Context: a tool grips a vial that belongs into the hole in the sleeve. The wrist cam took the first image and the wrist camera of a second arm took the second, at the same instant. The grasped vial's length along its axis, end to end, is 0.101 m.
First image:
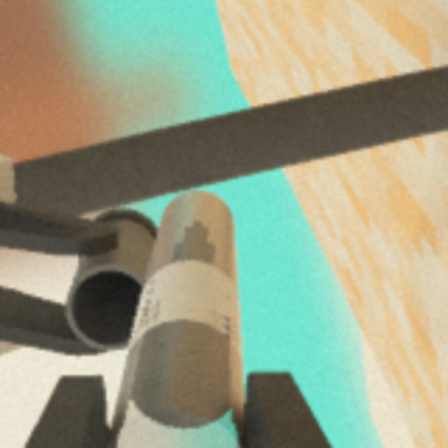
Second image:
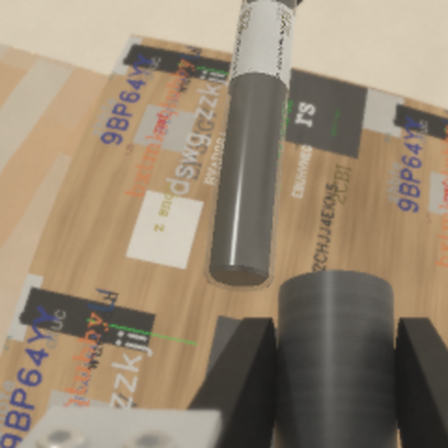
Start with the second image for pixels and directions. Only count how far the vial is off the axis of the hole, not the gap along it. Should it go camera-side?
Yes.
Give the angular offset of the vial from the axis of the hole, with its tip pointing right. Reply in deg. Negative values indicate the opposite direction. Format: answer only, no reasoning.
-2
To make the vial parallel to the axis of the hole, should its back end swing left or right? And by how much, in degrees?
left, 2 degrees
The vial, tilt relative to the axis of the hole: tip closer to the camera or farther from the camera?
farther
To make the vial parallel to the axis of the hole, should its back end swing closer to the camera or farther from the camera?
farther
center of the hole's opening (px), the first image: (110, 308)
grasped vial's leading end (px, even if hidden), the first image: (197, 225)
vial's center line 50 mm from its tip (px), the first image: (189, 307)
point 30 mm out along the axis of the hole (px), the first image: (101, 356)
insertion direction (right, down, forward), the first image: [0.00, -0.37, 0.93]
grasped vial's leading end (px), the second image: (238, 281)
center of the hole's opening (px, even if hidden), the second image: (336, 292)
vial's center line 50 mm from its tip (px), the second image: (257, 92)
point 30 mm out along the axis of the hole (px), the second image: (336, 152)
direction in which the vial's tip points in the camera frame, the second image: [-0.03, 0.96, -0.28]
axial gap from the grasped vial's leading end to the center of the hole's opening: 10 mm
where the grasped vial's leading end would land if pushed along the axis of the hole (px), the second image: (235, 326)
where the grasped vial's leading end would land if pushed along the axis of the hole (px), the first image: (196, 214)
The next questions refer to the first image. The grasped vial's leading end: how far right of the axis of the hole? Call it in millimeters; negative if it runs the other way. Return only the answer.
17
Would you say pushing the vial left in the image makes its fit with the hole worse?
No
